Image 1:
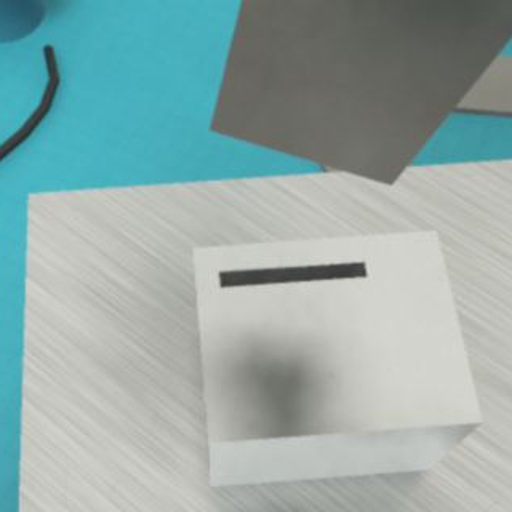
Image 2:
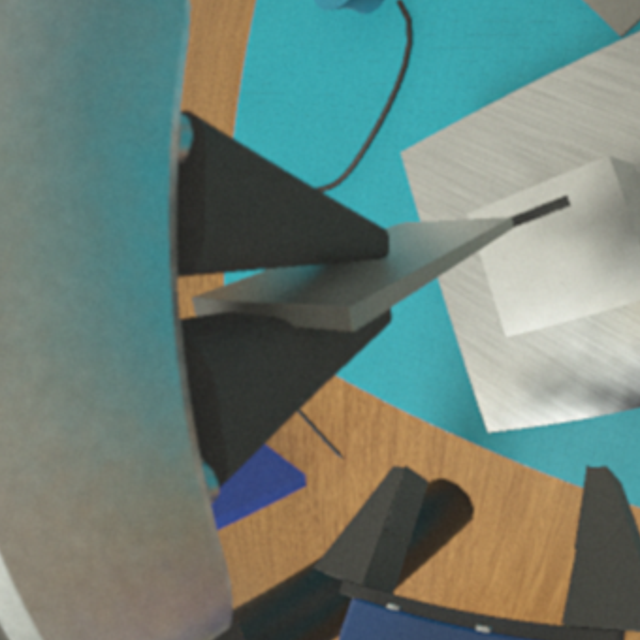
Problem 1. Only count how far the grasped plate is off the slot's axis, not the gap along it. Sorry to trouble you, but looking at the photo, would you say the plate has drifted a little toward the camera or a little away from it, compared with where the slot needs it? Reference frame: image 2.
away
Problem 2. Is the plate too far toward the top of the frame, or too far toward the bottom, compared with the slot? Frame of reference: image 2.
Too far toward the bottom
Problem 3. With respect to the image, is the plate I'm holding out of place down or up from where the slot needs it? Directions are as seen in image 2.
down
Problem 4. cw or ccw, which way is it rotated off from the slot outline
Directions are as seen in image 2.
cw
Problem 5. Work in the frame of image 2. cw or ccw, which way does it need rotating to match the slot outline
ccw
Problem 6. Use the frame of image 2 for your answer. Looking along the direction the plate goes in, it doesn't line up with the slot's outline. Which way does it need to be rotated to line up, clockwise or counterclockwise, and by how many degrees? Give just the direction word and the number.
counterclockwise 17
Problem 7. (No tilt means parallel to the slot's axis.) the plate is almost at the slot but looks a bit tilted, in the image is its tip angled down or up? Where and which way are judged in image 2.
its tip is angled up.
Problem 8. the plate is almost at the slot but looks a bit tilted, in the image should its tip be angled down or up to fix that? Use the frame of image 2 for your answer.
its tip should be angled down.
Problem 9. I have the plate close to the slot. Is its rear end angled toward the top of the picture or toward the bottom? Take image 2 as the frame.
Bottom
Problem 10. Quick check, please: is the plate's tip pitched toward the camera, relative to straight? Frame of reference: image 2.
No
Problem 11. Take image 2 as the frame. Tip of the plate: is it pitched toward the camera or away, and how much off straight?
Away, 11°
